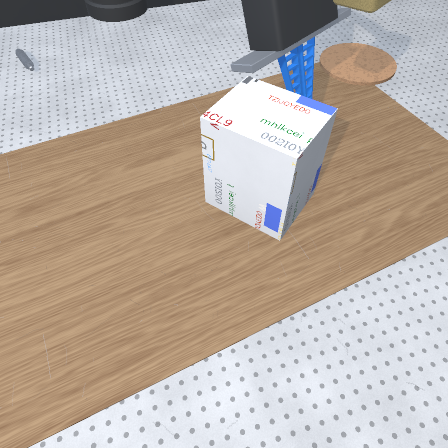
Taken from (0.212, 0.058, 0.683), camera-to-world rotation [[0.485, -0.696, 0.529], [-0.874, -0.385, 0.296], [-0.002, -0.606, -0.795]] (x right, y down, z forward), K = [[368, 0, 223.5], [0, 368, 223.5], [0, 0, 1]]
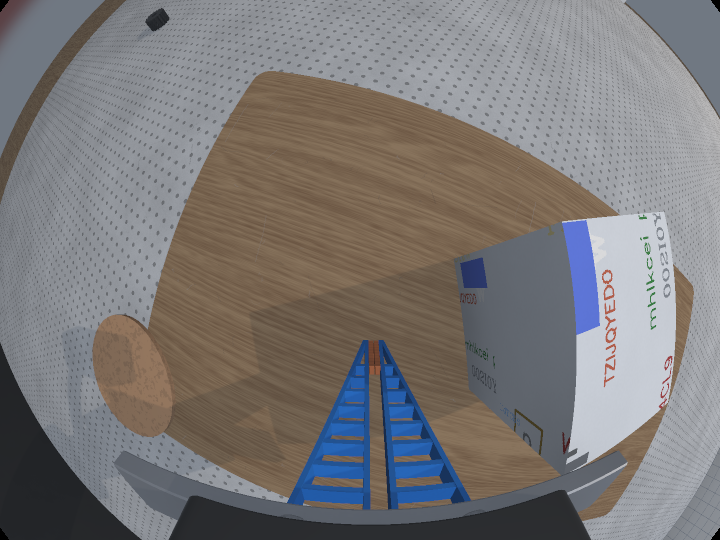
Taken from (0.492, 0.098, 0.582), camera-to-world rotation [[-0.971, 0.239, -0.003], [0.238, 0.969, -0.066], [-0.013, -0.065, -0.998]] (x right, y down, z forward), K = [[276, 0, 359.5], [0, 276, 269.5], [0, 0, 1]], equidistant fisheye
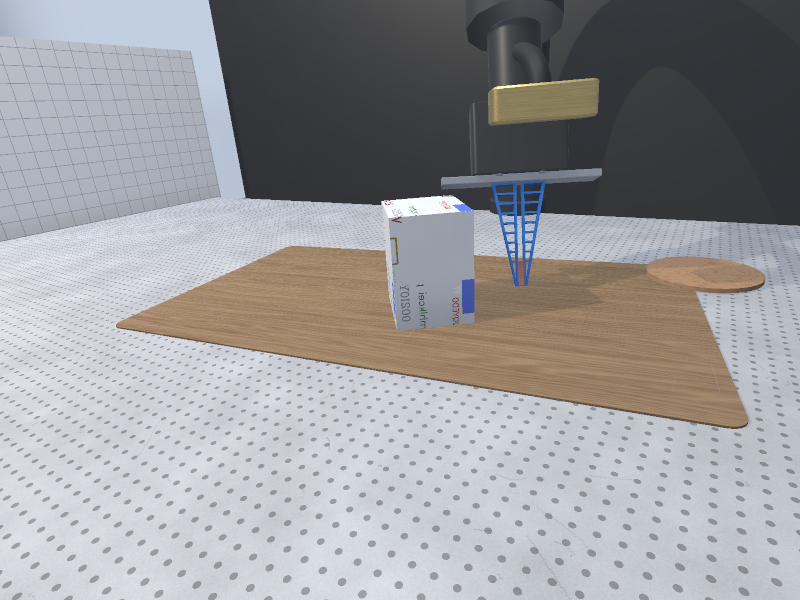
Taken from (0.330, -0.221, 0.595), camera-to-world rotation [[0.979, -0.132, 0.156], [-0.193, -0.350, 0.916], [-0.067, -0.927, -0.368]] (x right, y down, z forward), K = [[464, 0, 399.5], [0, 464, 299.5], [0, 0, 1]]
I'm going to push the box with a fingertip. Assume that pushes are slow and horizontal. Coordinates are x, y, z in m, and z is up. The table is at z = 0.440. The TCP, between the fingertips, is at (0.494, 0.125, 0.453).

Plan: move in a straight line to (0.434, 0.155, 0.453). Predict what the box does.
It slides, and turns counterclockwise by about 25° (seen from above).
